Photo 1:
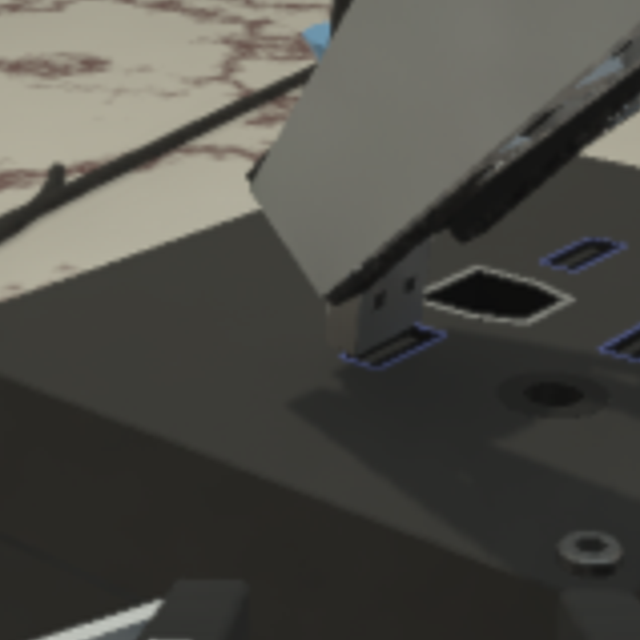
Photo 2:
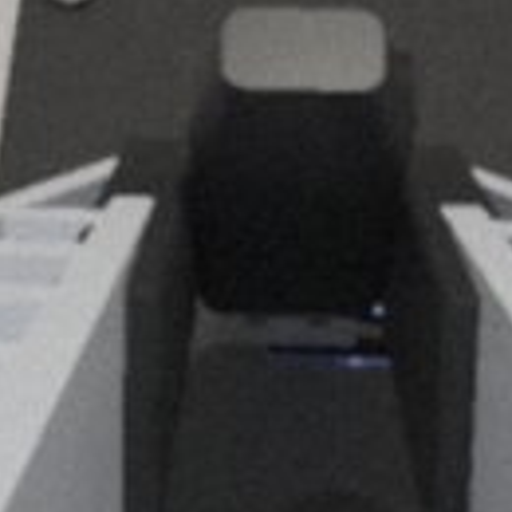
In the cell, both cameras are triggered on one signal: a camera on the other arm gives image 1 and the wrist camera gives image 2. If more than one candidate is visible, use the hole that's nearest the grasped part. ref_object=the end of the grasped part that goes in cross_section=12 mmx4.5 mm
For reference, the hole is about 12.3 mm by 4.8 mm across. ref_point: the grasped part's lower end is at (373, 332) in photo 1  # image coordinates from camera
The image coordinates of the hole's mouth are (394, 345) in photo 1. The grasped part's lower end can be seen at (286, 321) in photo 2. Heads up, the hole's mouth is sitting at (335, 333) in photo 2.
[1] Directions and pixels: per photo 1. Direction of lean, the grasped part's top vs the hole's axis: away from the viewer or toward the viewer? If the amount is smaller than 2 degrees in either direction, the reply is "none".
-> Toward
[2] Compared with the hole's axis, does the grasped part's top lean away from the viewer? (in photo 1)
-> No
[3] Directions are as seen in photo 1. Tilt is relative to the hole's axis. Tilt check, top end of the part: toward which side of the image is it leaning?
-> Right
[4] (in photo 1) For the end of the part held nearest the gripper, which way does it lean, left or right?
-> right
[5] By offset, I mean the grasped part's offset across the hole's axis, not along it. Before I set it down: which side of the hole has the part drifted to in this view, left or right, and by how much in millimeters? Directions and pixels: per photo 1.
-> Left, 2.3 millimeters
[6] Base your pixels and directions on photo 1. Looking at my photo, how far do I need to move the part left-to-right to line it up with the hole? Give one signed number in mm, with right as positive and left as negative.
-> +2.3 mm
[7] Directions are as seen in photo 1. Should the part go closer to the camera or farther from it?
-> Farther
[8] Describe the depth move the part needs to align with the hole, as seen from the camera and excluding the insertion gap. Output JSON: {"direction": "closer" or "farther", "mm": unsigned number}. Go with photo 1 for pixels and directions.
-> {"direction": "farther", "mm": 4.2}
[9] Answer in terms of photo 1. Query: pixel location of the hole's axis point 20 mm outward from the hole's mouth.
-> (397, 170)
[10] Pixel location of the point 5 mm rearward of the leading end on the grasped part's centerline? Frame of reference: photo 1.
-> (377, 291)
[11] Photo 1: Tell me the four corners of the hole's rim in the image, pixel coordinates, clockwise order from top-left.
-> (343, 356), (410, 325), (443, 334), (377, 367)
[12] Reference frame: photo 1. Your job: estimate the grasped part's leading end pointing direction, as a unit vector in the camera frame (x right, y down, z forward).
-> [-0.08, 0.81, 0.59]
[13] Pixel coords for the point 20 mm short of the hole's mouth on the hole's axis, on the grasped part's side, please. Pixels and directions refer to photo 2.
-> (358, 217)
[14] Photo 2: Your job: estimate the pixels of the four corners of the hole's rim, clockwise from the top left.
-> (269, 307), (402, 313), (403, 360), (268, 354)
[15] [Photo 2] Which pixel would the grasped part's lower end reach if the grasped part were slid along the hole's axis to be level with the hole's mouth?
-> (284, 337)
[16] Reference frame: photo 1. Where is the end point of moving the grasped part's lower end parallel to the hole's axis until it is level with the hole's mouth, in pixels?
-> (373, 359)
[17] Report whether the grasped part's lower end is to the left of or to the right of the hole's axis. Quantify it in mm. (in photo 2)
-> Left, 4.6 mm
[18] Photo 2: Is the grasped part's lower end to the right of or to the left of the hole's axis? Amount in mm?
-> Left, 4.6 mm
